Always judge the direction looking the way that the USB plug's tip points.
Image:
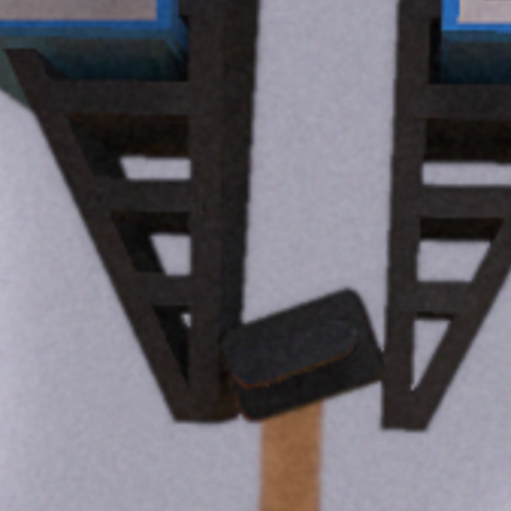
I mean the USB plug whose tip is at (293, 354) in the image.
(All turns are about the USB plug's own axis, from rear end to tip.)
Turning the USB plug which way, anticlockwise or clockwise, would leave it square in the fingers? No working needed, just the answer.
anticlockwise
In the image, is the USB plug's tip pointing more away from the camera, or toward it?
toward
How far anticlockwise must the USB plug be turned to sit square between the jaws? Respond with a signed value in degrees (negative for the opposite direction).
21
